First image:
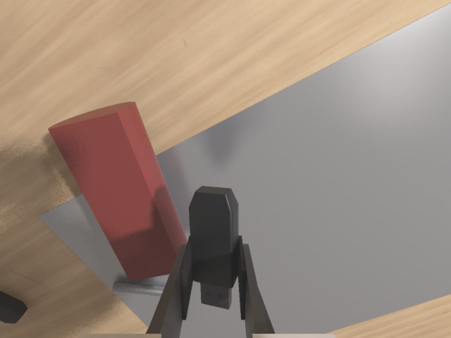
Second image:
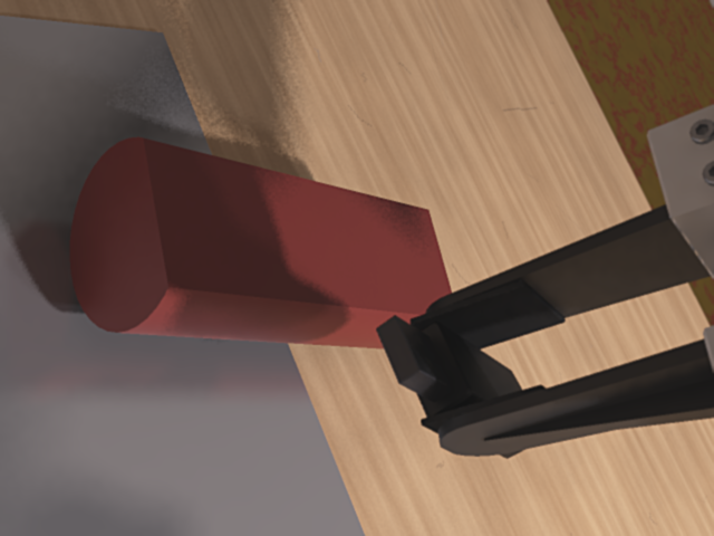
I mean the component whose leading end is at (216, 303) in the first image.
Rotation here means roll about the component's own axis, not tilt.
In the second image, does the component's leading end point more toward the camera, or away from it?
toward

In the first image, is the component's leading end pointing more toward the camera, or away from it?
away

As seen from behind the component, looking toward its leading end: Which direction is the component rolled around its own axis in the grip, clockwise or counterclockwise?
clockwise
